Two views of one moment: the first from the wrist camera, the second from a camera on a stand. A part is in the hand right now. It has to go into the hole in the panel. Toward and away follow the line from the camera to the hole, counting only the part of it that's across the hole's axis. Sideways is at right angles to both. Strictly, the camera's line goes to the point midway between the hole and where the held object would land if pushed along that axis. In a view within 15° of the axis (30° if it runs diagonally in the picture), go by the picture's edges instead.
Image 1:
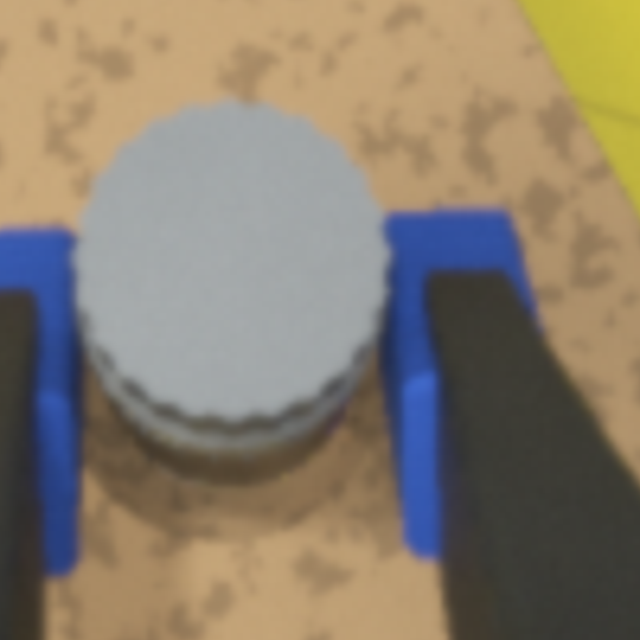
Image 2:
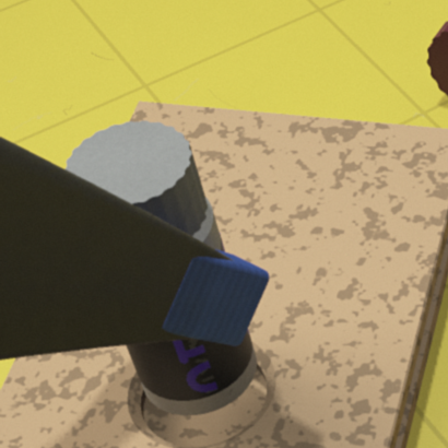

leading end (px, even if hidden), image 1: (229, 357)
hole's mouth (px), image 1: (222, 368)
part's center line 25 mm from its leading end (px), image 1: (230, 316)
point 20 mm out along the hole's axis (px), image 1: (232, 339)
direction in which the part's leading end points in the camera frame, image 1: [-0.01, 0.38, 0.93]
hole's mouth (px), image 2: (201, 388)
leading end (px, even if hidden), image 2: (202, 376)
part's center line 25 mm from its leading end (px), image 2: (170, 286)
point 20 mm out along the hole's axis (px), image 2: (180, 320)
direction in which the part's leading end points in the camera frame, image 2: [0.03, 0.67, 0.74]
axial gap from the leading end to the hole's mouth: 3.4 mm
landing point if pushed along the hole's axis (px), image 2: (205, 387)
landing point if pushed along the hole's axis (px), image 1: (227, 361)

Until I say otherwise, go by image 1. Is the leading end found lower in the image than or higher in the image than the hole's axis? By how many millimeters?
0.5 mm higher

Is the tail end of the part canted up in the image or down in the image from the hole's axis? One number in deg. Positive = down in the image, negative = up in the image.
0

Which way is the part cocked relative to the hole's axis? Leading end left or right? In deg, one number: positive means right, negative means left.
2

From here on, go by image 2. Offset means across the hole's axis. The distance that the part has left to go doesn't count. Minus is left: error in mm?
0.7 mm

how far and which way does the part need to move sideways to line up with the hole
0.7 mm left
